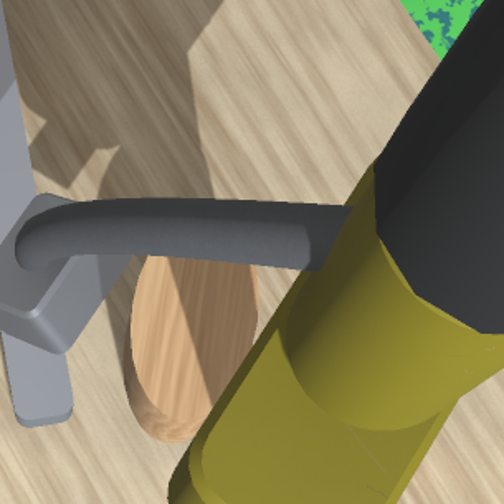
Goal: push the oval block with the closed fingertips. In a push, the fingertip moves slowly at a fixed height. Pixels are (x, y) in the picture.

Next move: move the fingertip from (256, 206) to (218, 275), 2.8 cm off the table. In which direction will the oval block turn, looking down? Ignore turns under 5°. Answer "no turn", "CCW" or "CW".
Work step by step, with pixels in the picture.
In the picture, it goes mostly down.
The center of mass is at (187, 330). Projected to the push's height, it's at (190, 323).
The push's line passes through the center of mass.
Pushing down, through the center of mass, slides it with almost no turn.
Answer: no turn
